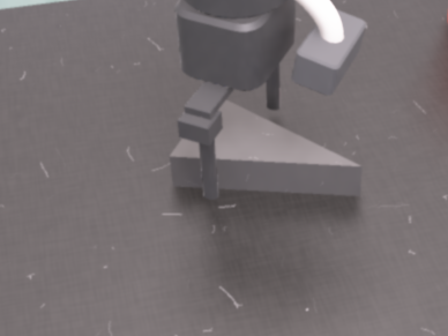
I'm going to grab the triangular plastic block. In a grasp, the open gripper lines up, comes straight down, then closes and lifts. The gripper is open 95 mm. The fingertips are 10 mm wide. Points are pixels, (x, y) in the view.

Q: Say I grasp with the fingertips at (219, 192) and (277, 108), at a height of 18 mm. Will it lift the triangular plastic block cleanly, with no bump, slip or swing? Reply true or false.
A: true
